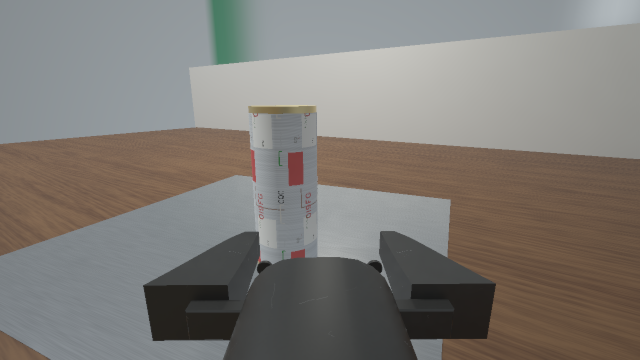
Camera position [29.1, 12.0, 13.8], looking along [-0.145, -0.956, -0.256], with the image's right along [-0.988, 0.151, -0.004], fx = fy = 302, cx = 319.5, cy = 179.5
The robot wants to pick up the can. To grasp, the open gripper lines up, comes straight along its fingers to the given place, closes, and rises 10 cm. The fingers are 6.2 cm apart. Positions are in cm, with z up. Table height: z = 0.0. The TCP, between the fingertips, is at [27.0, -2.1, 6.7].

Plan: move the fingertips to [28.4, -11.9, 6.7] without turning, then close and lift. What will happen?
It's held firmly, and lifts cleanly.
